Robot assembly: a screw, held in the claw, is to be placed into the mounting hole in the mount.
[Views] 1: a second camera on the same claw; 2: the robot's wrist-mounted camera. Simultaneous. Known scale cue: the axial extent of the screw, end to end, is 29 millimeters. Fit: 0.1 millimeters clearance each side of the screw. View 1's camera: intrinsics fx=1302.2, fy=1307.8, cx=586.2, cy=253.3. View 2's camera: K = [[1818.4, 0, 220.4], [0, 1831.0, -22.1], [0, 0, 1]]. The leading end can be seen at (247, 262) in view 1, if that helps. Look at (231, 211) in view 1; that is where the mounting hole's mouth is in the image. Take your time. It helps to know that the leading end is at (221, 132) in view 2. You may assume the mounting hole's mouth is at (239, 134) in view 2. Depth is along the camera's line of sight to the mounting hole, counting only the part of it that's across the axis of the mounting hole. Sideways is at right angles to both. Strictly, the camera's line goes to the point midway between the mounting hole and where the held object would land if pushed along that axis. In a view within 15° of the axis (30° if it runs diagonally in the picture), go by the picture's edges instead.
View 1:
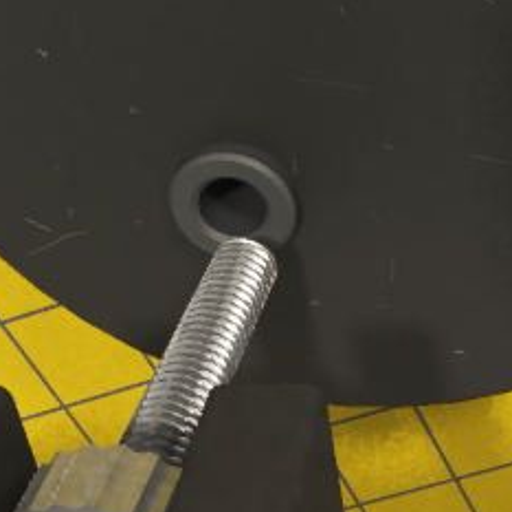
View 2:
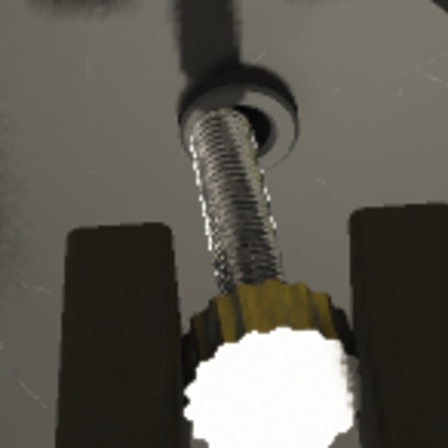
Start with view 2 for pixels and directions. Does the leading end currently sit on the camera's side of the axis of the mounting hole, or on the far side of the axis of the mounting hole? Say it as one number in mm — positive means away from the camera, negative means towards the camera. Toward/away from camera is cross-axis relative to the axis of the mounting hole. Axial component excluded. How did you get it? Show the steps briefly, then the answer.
View 2: leading end at (221, 132), mounting hole at (239, 134)
View 1: leading end at (247, 262), mounting hole at (231, 211)
Let g be the gap along the axis, d the offset away from view 2's camera, and s the offset to the right in view 2
s ≈ -1.5 mm
In view 2 it looks -0.2 mm out along the axis: 0.66 g + 0.75 d + 0.01 s = -0.2
In view 1 it looks 3.1 mm out along the axis: 0.57 g - 0.72 d + 0.38 s = 3.1
Solving: g = 2.9 mm, d = -2.8 mm
So: -2.8
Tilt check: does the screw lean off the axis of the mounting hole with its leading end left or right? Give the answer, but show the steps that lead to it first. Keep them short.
Leading end at (221, 132)
20 mm back along its center line: (255, 302)
If it were straight, that would be at (233, 321)
The difference has a component of 23.6 px right
At about 14.3 px/mm, that's 23.6 / 14.3 = 1.7 mm
Its rear end leans asin(1.7 / 20) = 5° that way, so its leading end points left
So: left
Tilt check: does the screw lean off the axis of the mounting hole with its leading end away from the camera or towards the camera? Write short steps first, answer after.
If it were straight, the screw would be seen about 41° from end-on
It's seen about 37° from end-on
Its rear end leans 41 - 37 = 4° towards the camera, so its leading end points away from the camera
So: away
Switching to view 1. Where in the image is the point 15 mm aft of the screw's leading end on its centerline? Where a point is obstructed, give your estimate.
(181, 400)
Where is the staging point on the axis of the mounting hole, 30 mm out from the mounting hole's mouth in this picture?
(110, 484)
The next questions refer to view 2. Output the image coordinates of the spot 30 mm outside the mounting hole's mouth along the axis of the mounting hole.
(262, 427)
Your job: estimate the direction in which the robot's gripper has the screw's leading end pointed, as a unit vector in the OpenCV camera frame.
[-0.12, -0.52, 0.85]
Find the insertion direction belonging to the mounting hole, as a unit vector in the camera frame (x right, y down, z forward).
[-0.04, -0.59, 0.81]
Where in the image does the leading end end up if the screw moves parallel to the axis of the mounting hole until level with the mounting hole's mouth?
(219, 109)
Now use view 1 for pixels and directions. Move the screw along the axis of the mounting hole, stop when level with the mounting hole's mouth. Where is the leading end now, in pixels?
(255, 241)
